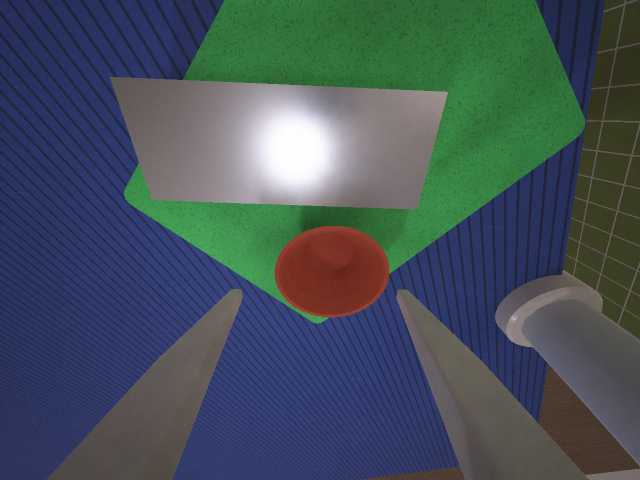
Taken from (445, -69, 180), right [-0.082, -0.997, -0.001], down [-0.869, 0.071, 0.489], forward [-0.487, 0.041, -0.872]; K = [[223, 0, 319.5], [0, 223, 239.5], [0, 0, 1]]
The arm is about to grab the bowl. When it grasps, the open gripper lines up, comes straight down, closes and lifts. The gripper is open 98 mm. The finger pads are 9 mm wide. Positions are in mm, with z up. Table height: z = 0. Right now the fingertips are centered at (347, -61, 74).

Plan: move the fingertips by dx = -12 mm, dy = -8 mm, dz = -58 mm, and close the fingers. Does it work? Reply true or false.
true
